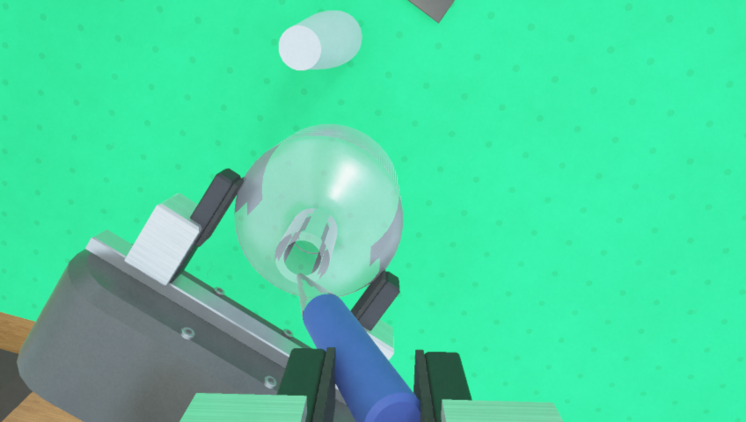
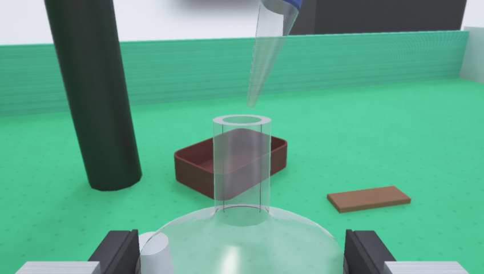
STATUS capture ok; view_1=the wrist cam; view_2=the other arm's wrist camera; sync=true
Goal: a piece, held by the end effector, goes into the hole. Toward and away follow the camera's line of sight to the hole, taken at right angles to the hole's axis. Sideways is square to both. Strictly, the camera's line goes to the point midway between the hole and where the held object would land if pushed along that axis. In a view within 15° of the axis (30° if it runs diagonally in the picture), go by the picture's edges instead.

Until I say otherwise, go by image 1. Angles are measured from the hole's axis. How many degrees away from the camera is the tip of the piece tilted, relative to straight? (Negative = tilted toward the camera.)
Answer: 10°
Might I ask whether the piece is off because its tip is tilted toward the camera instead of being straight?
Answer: No
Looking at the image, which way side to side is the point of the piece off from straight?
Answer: Left
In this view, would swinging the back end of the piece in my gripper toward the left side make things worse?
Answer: No
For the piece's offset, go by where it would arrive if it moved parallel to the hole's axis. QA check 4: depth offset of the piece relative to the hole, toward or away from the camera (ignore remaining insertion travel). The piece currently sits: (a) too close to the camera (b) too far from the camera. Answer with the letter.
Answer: b
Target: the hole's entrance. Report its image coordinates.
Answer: [302, 258]
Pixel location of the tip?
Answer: [299, 276]
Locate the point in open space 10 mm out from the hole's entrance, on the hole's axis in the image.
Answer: [297, 270]
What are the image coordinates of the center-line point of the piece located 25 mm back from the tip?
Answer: [321, 309]
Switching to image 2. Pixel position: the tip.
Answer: [250, 107]
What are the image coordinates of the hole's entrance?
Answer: [242, 119]
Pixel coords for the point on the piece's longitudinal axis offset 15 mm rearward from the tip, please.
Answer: [265, 52]
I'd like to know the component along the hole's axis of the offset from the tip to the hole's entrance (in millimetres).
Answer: 4
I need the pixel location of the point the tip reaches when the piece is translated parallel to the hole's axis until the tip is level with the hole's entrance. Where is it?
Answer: [249, 122]
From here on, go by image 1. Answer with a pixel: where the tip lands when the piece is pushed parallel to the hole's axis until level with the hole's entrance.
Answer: [301, 271]
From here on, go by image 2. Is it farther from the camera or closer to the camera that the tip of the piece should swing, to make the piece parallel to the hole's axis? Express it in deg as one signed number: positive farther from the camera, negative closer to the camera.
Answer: 13
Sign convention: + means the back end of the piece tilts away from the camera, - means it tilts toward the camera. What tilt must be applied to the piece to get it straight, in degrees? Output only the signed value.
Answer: -13
